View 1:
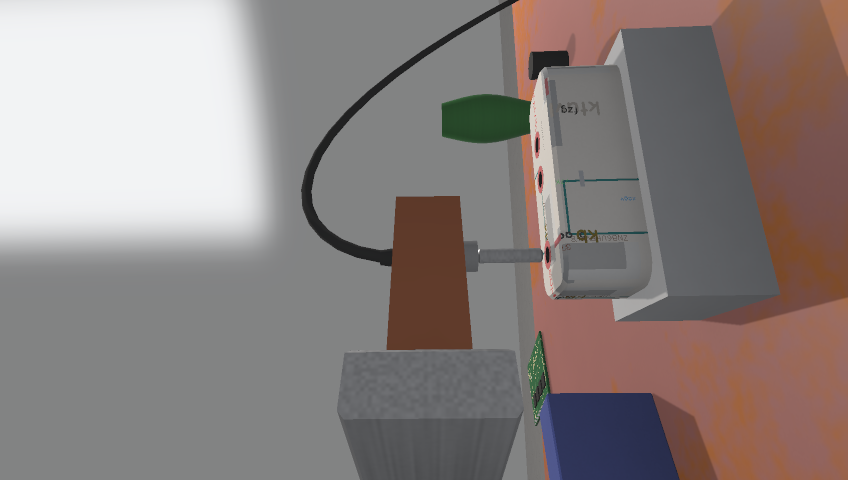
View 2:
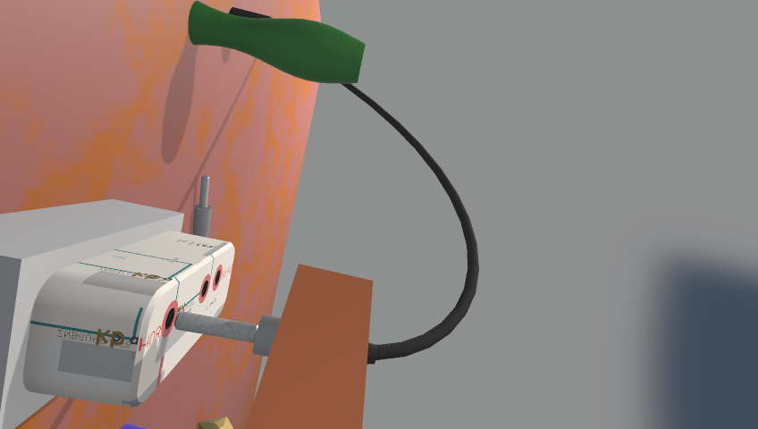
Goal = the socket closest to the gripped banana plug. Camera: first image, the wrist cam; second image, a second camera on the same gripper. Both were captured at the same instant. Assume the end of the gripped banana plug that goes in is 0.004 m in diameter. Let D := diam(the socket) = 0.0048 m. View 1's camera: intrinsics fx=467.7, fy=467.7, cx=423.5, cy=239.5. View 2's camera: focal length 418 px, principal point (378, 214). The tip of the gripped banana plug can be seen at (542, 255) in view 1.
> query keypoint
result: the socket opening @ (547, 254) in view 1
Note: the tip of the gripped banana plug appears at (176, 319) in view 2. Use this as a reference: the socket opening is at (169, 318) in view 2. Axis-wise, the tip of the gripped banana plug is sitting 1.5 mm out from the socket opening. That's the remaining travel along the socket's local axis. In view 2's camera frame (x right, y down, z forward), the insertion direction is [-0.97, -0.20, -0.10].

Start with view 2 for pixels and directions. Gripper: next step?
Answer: It's lined up and straight, so guide it straight in.
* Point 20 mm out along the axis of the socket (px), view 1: (475, 256)
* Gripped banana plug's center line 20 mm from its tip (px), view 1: (469, 256)
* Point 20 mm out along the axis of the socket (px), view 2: (260, 334)
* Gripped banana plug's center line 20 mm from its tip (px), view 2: (267, 335)
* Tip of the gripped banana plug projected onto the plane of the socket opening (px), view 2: (169, 318)
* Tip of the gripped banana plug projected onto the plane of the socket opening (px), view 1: (547, 255)
